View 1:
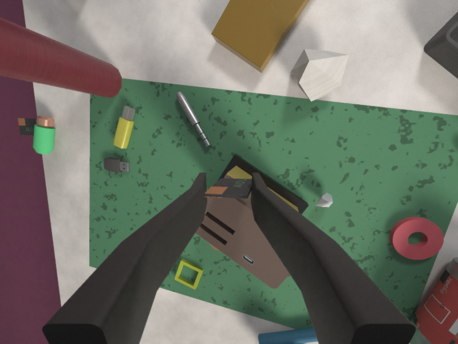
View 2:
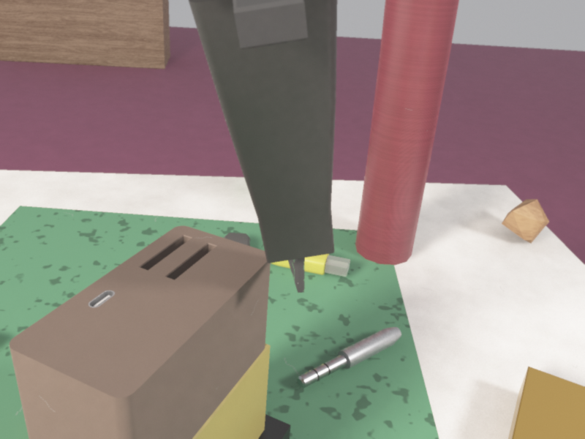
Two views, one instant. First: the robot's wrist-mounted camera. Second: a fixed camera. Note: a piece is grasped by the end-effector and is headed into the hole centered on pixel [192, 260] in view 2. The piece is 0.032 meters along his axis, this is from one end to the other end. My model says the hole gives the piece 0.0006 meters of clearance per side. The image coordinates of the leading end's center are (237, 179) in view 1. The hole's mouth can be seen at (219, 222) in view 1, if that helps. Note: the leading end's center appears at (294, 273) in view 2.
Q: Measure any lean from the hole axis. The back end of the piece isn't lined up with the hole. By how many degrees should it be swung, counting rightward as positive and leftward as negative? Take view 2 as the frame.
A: +4°
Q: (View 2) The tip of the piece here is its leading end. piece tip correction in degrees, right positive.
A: -4
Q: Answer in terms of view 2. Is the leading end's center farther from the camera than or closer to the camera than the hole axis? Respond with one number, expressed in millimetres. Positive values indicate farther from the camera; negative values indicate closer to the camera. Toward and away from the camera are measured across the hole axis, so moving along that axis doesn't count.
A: -11
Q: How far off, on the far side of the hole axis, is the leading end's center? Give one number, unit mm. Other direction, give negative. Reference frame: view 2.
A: -11
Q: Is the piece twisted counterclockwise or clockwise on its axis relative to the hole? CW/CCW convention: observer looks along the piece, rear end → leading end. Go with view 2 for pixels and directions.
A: Counterclockwise
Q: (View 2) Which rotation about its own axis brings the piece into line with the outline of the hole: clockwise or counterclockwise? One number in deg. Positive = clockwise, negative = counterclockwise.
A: 35
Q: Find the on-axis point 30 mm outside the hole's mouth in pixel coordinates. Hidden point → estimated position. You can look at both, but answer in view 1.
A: (207, 243)
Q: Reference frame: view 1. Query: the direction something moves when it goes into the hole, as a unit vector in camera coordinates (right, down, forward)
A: [0.21, -0.17, 0.96]
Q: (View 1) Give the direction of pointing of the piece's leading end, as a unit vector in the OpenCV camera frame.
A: [0.25, -0.23, 0.94]
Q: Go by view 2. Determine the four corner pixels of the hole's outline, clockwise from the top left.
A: (166, 276), (208, 243), (216, 245), (174, 279)
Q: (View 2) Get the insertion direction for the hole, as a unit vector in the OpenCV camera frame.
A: [-0.07, 0.88, 0.47]
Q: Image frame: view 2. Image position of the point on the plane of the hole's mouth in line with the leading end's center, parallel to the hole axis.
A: (293, 281)
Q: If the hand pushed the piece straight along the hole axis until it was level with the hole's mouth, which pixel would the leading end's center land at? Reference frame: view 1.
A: (238, 178)
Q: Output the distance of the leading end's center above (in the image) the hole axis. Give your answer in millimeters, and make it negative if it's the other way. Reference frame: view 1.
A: 34
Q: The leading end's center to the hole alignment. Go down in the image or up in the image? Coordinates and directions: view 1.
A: Down
